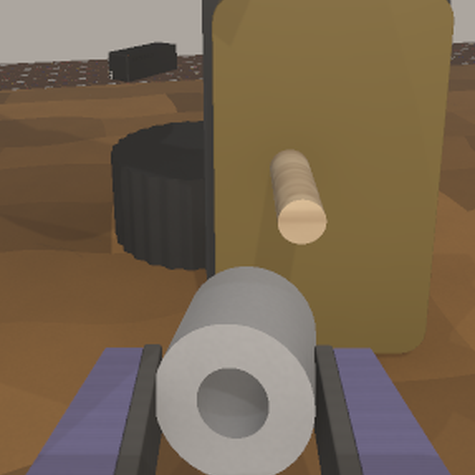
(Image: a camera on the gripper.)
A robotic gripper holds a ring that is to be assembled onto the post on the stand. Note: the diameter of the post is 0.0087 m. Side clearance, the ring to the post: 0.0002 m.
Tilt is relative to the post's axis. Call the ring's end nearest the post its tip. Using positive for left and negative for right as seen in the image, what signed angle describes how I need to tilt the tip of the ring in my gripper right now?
7°
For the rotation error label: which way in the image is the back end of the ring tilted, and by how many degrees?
Left, 7°
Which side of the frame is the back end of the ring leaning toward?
Left
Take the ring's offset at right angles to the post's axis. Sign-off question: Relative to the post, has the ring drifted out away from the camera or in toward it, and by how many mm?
Out away from the camera, 9.0 mm
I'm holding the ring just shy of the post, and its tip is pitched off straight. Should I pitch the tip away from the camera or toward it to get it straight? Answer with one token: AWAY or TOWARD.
TOWARD
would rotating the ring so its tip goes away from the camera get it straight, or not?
no
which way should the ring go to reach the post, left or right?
right
